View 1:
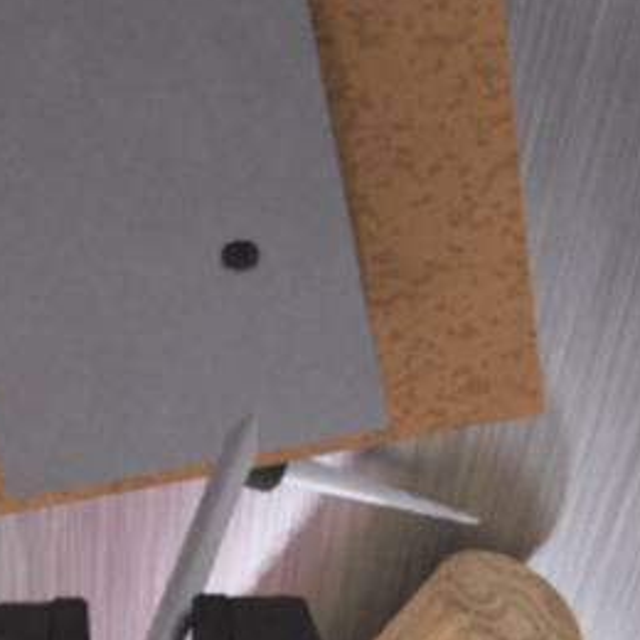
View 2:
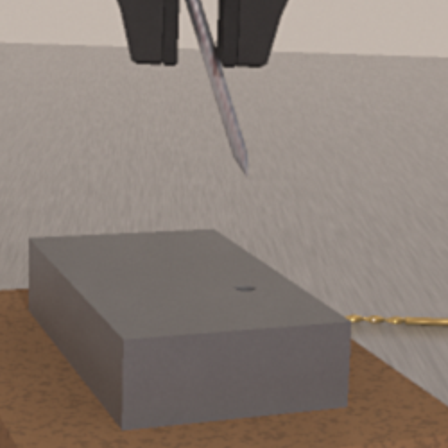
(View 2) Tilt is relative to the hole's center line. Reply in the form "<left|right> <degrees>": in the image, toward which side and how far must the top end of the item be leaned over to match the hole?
right 18.5

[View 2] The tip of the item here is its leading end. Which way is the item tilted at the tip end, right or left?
Right

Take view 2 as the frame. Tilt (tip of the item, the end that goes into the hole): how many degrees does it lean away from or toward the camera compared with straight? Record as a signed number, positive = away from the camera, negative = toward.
2.9°

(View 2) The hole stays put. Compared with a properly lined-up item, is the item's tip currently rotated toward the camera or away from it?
The tip is rotated 2.9° away from the camera.
